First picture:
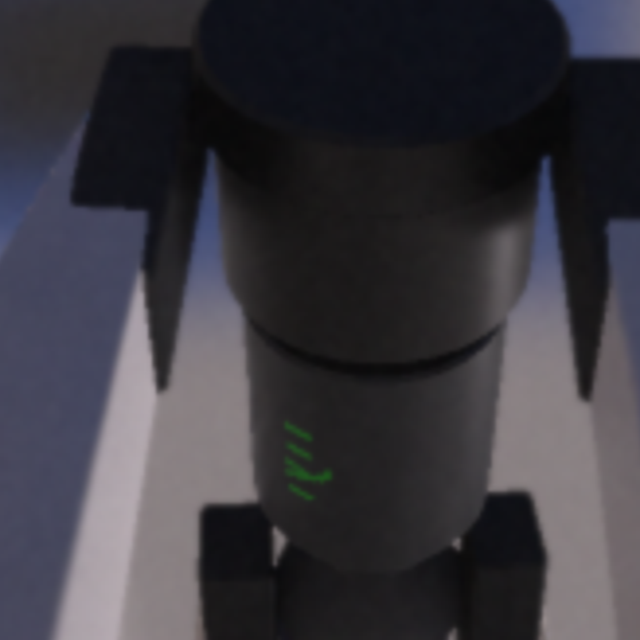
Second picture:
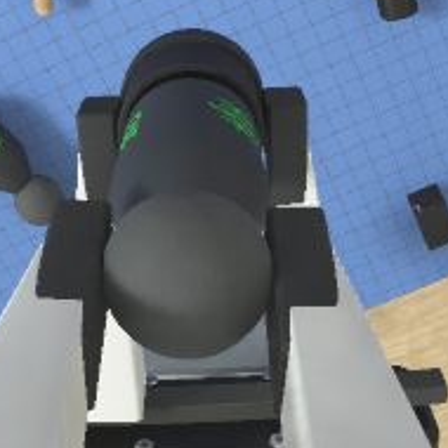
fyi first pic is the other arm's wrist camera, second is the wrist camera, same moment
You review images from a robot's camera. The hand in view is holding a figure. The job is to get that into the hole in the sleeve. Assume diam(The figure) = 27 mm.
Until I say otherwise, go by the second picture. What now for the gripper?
It's lined up and straight, so slide it straight in.
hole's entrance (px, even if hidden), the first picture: [376, 255]
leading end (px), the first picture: [375, 283]
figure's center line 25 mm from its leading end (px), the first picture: [372, 442]
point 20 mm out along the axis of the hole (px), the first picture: [373, 390]
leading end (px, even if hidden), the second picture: [191, 142]
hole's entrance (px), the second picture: [191, 135]
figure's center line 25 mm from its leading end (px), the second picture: [189, 191]
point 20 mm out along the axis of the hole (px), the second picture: [190, 172]
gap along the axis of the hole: 4 mm
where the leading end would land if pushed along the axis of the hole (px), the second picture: [191, 135]
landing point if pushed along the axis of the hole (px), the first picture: [376, 255]
